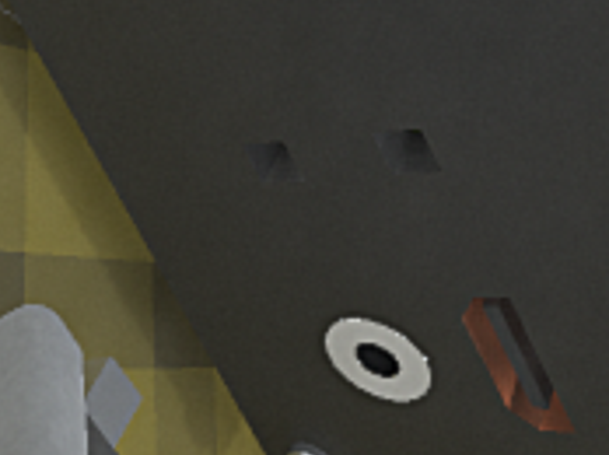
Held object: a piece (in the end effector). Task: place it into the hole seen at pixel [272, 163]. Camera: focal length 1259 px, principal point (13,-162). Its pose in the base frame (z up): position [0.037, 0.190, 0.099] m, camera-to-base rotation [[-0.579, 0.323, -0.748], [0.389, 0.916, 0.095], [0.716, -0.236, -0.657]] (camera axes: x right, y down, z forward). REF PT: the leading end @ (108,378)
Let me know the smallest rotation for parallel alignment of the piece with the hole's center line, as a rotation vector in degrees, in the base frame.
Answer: [0, 0, 0]

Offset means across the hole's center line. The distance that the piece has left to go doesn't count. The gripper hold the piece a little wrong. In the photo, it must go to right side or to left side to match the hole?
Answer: Right side

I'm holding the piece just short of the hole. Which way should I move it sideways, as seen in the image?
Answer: Right.

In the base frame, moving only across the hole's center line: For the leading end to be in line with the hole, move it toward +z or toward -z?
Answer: -z

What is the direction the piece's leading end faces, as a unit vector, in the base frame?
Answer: [-0.99, -0.15, 0.00]

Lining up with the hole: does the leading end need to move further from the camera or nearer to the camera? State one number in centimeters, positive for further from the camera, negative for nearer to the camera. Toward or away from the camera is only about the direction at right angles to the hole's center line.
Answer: 0.42

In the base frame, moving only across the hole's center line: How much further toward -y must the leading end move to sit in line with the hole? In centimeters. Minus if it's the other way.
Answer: -0.45

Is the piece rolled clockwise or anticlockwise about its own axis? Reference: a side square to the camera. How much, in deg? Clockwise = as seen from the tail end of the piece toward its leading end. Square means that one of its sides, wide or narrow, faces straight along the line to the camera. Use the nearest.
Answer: Hard to tell from this view: probably between 35° clockwise and 7° clockwise. A closer look or another angle would help.

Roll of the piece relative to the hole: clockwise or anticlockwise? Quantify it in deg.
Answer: Unclear from this view: probably between 8° clockwise and 21° anticlockwise. A closer look or another angle would help.
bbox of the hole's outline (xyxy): [241, 141, 304, 183]
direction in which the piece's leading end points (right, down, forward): [0.52, -0.45, 0.73]
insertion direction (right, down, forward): [0.52, -0.45, 0.73]
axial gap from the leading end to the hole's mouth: 2.91 cm
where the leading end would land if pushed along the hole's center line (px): (265,118)
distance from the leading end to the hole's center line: 0.48 cm
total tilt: 0°
